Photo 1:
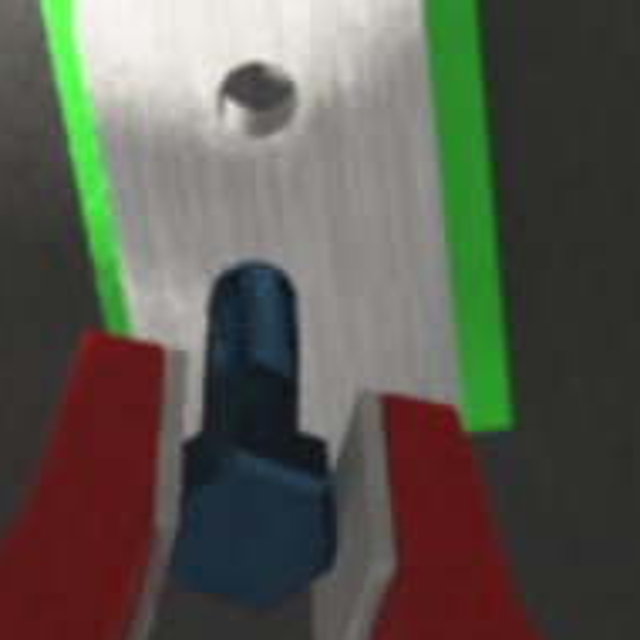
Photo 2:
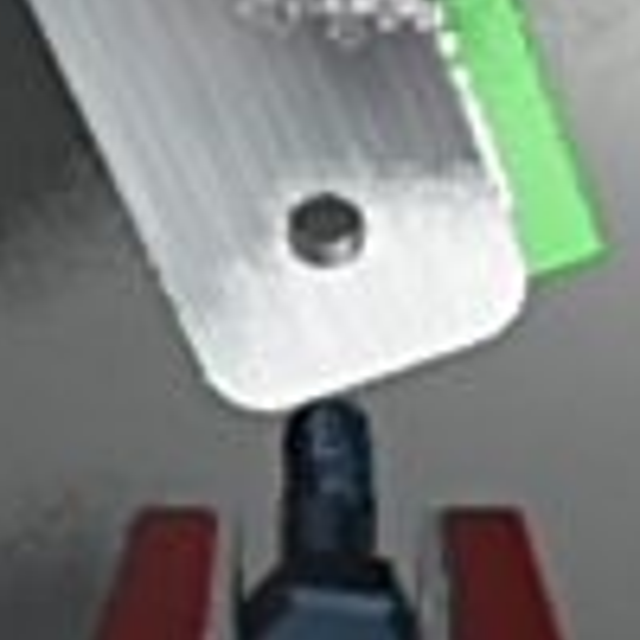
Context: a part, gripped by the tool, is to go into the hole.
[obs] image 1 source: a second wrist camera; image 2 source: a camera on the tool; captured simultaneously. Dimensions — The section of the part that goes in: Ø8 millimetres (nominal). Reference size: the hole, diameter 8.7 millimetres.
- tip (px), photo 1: [253, 298]
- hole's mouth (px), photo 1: [257, 99]
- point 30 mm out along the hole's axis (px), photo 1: [257, 227]
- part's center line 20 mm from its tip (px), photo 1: [250, 421]
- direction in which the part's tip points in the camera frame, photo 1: [0.03, -0.49, 0.87]
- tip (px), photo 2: [327, 432]
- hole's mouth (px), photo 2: [326, 232]
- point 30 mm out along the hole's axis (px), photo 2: [324, 359]
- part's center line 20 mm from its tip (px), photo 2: [328, 555]
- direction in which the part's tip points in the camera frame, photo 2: [0.02, -0.50, 0.87]
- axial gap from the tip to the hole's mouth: 44 mm
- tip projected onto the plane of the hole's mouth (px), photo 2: [329, 232]
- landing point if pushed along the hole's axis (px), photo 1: [254, 98]

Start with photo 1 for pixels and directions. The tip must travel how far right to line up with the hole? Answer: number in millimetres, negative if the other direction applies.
0

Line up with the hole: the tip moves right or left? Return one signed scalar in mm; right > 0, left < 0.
0
